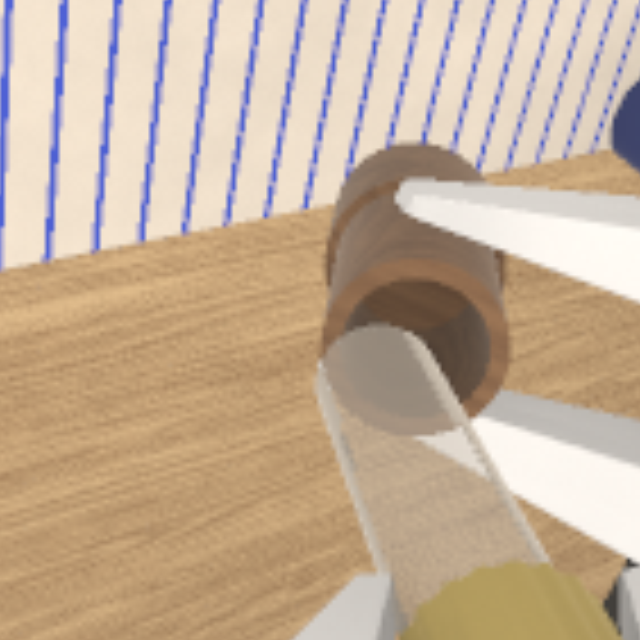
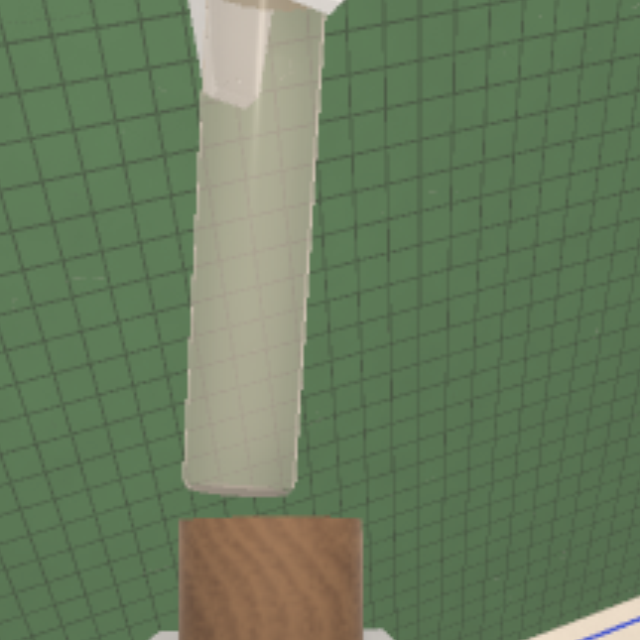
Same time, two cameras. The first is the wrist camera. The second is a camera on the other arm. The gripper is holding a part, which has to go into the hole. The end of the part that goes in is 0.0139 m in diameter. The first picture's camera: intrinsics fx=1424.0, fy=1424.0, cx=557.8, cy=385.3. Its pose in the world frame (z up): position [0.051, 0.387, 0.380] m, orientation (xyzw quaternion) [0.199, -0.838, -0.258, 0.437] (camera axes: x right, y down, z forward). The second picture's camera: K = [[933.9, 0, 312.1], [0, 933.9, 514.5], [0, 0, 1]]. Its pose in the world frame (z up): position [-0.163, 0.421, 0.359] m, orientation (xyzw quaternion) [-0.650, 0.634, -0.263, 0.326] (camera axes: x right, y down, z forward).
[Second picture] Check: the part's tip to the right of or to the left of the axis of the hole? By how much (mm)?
3.9 mm left
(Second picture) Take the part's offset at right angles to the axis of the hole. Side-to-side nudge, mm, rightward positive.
3.9 mm
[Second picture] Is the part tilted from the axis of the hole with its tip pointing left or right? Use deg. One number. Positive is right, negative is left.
-4
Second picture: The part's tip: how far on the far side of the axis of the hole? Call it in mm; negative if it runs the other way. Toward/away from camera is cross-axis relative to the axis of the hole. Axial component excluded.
3.4
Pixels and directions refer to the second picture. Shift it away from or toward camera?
Toward
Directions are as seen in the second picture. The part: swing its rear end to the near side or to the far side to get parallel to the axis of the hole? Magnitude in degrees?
10 degrees to the far side
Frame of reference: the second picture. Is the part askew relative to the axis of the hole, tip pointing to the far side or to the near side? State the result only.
Far side
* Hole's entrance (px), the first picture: [416, 349]
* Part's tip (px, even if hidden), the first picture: [375, 379]
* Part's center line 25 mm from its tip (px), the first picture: [417, 471]
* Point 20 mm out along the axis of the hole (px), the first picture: [416, 415]
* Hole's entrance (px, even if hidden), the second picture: [270, 520]
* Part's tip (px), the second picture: [238, 490]
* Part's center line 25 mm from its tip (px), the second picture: [250, 285]
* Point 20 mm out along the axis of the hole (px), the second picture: [269, 356]
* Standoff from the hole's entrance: 3.9 mm
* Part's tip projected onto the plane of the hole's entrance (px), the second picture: [238, 521]
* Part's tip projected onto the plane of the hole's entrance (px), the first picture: [376, 367]
